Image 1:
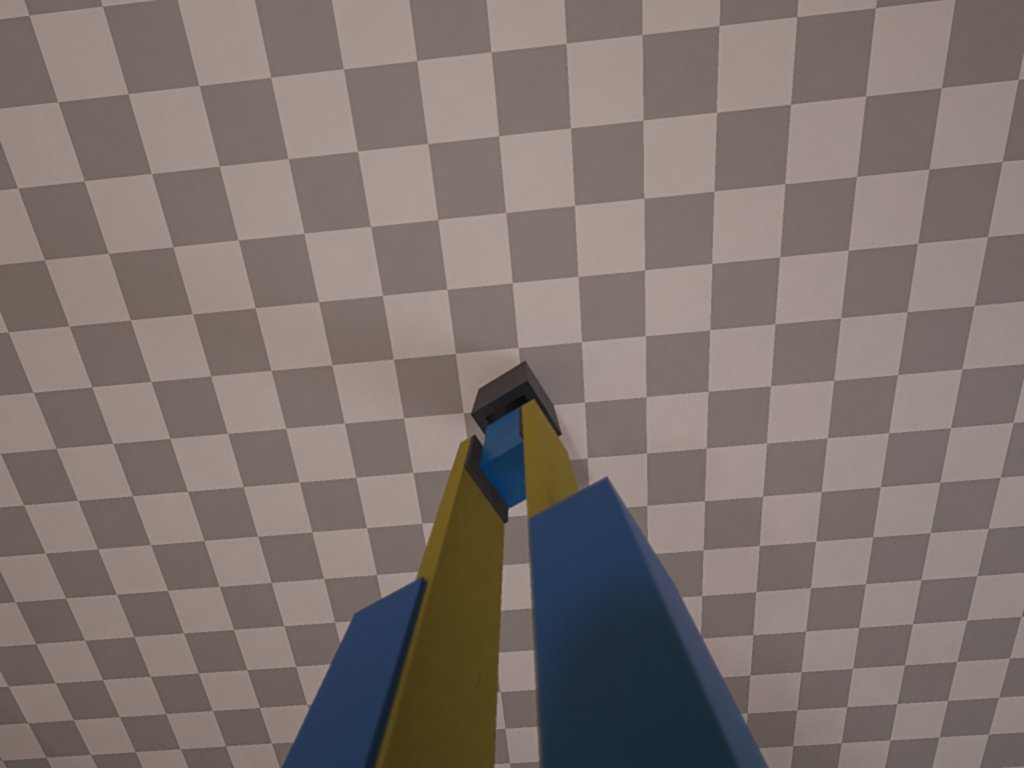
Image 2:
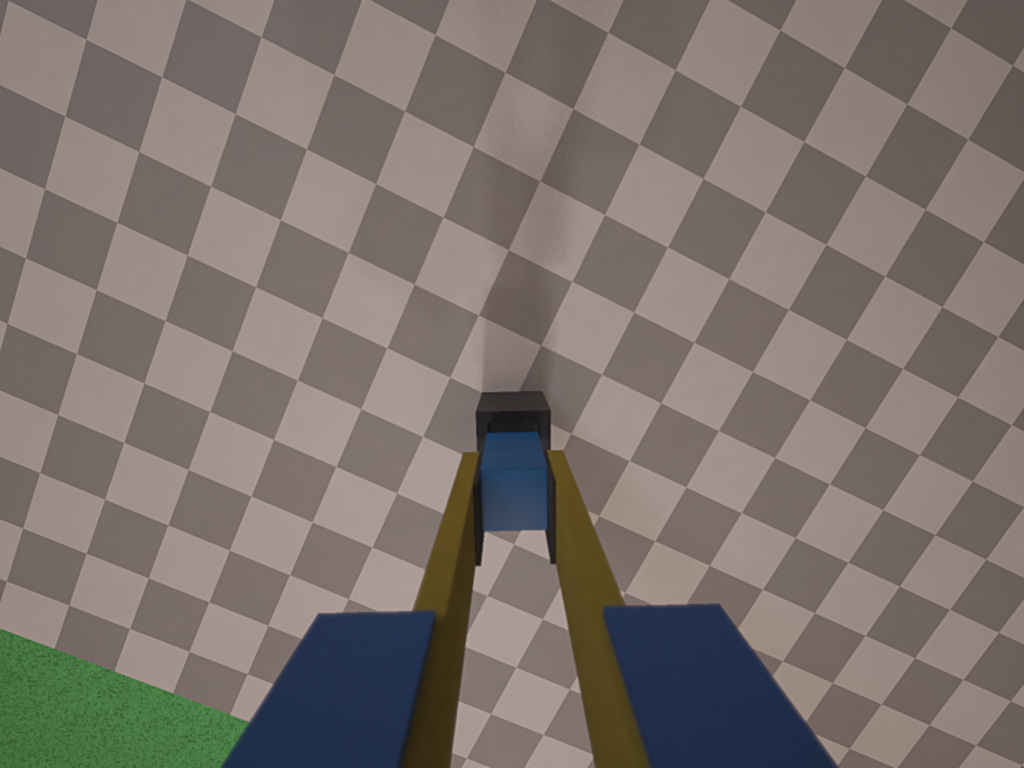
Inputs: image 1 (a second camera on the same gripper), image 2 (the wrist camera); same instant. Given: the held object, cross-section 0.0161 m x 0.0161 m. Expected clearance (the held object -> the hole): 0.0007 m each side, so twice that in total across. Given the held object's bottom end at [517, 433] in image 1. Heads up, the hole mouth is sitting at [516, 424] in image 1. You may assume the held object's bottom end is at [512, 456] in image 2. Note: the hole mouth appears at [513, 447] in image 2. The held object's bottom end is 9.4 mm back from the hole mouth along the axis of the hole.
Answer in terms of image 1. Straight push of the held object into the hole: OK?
Yes. It's lined up and straight, so slide it straight in.
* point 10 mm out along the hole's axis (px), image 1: [516, 434]
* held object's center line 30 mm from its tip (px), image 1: [518, 471]
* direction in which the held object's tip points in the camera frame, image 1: [0.01, -0.26, 0.97]
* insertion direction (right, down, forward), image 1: [0.01, -0.26, 0.97]
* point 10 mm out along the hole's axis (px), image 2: [514, 457]
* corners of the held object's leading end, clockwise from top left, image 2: [486, 432], [537, 431], [538, 479], [488, 481]
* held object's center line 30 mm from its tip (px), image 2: [514, 497]
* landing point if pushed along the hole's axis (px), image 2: [512, 447]
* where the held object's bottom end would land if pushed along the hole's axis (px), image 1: [517, 423]
